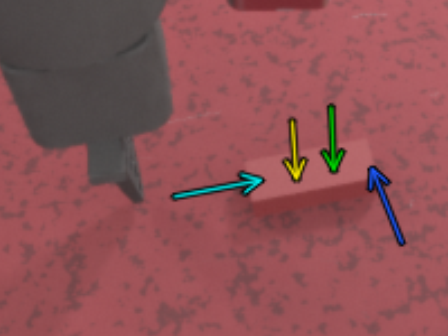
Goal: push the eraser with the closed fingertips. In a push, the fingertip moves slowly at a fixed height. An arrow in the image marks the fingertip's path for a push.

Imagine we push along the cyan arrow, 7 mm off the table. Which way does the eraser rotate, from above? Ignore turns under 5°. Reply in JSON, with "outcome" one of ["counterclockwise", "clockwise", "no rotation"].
{"outcome": "no rotation"}
